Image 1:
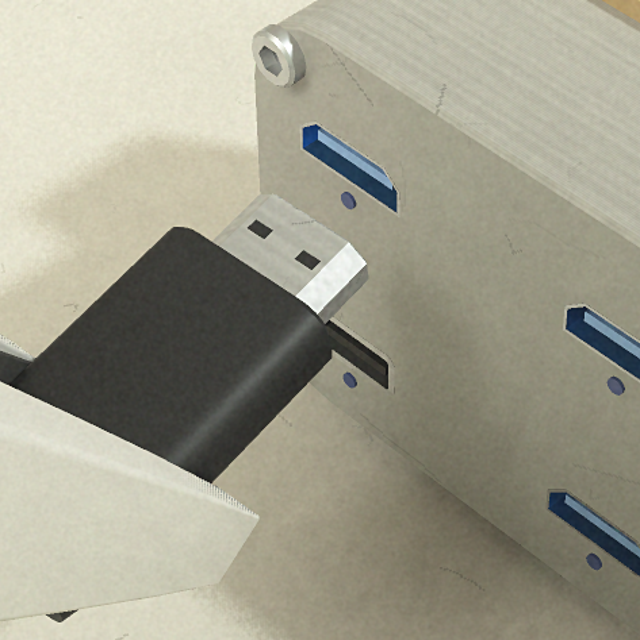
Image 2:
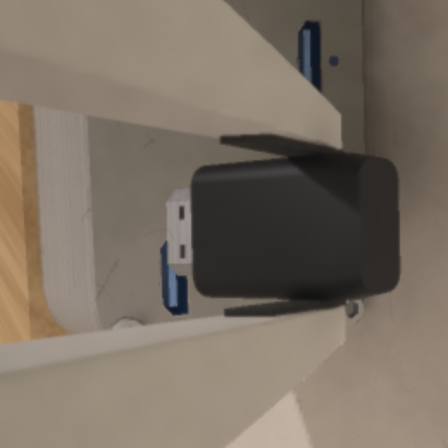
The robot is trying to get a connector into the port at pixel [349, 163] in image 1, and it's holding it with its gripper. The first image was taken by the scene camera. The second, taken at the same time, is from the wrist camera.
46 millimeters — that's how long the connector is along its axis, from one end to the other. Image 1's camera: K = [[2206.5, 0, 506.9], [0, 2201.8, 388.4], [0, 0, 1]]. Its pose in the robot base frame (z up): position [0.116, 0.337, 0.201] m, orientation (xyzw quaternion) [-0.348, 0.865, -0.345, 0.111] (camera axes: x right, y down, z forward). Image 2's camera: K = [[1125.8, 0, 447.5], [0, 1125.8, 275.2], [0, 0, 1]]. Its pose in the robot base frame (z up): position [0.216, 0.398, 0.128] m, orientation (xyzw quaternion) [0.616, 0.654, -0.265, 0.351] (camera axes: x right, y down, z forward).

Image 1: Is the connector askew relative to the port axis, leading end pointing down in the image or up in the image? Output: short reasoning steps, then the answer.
Leading end at (314, 229)
20 mm back along its center line: (178, 365)
If it were straight, that would be at (161, 331)
The difference has a component of 38.1 px down in the image
At about 10.56 px/mm, that's 38.1 / 10.56 = 3.6 mm
Its back end leans asin(3.6 / 20) = 10° that way, so its leading end points up in the image
So: up
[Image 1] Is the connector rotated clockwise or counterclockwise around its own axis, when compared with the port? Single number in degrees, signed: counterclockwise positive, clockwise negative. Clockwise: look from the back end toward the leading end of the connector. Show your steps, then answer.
Across its leading end, its midline runs from (261, 195) to (368, 264)
Matched to the port, that would run from (262, 198) to (368, 261)
So it's rolled about 4° clockwise
So: -4
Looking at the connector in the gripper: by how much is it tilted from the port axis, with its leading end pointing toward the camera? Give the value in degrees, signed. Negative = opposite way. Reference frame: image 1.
6
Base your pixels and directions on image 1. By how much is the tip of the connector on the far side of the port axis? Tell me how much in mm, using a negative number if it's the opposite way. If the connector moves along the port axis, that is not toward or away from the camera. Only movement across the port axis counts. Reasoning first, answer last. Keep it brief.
Image 1: leading end at (314, 229), port at (349, 163)
Image 2: leading end at (178, 232), port at (174, 275)
Let g be the gap along the axis, d the offset away from image 1's camera, and s the offset downward in image 1
s ≈ 3.7 mm
In image 1 it looks 6.5 mm out along the axis: 0.85 g + 0.52 d = 6.5
In image 2 it looks -1.0 mm out along the axis: 0.43 g + 0.84 d + 0.32 s = -1.0
Solving: g = 13.4 mm, d = -9.5 mm
So: -9.5
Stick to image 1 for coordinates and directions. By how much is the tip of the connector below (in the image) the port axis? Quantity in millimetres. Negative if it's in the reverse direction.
3.7
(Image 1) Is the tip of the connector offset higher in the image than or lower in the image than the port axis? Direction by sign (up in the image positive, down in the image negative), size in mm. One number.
-3.7
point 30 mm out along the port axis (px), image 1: (132, 305)
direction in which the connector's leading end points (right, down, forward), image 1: [0.61, -0.68, 0.40]
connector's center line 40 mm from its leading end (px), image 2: (349, 226)
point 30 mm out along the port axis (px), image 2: (257, 294)
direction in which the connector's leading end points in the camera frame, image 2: [-0.76, 0.00, 0.66]
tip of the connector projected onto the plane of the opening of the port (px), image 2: (144, 227)
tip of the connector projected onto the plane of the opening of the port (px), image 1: (409, 166)
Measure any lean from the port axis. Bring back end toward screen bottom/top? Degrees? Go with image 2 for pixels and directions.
Toward screen bottom, 7°
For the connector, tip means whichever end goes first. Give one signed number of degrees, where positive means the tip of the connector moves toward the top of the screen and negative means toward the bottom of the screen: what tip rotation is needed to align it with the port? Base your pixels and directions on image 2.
7
